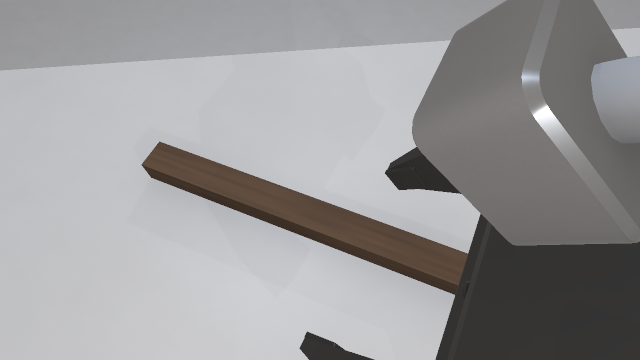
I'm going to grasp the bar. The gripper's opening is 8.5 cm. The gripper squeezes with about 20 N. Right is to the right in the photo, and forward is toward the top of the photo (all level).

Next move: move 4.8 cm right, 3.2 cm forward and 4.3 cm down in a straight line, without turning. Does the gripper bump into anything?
Yes
